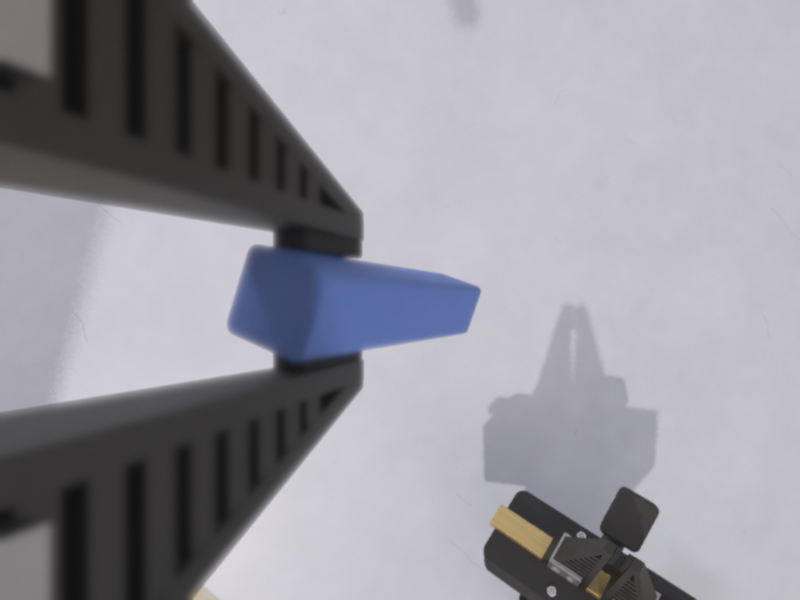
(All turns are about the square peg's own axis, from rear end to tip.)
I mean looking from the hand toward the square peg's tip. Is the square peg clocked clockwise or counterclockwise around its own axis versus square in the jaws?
Clockwise
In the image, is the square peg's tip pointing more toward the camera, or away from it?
Away
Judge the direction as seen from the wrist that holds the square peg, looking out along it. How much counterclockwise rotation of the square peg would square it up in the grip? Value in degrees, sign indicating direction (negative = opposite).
+20
